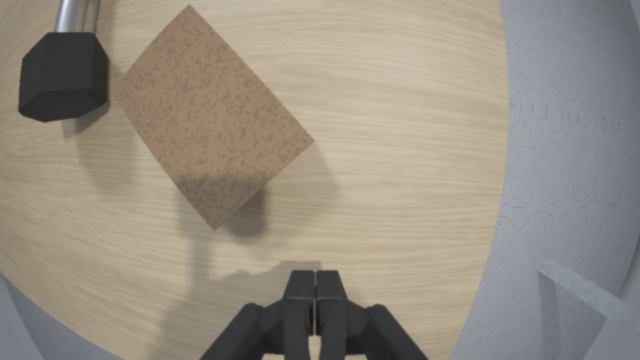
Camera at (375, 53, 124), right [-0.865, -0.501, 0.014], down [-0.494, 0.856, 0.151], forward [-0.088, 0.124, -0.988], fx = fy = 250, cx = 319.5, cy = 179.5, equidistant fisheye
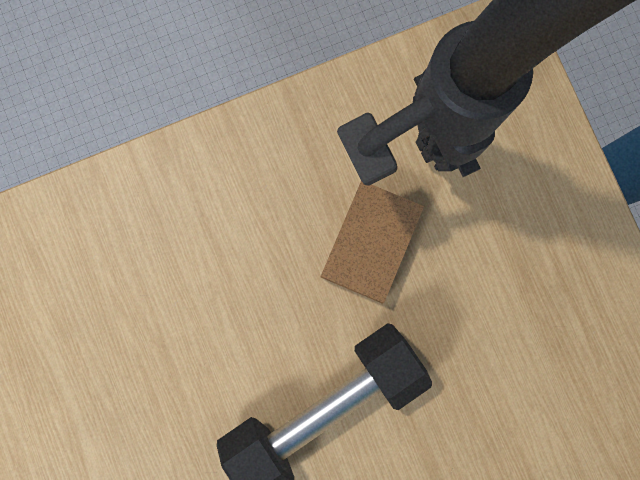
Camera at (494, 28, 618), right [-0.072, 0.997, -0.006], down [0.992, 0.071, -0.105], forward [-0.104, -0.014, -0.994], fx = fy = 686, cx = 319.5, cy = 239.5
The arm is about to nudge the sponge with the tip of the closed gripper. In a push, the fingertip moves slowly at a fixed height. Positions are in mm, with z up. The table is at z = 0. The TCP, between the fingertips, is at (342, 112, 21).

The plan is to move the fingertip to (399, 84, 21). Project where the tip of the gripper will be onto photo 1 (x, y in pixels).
(233, 180)

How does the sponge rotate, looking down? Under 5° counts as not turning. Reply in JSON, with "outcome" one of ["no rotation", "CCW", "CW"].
{"outcome": "no rotation"}
